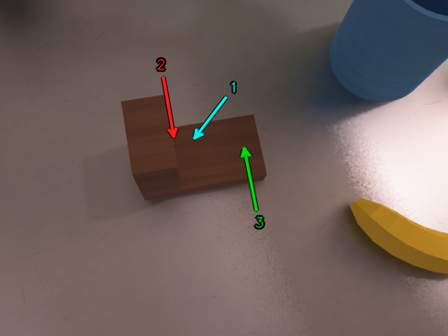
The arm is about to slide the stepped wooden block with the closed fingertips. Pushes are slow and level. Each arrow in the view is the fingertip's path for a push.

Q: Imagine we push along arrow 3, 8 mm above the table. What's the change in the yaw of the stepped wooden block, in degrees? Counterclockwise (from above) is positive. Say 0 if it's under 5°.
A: 27
